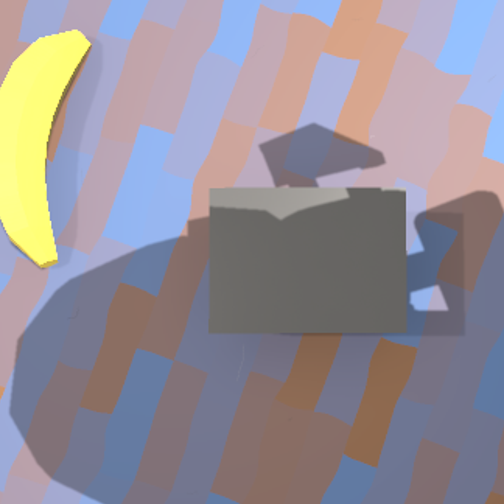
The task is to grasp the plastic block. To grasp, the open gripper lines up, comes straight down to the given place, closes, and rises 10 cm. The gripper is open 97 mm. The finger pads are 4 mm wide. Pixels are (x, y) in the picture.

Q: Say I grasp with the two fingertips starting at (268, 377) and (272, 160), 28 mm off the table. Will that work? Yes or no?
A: Yes
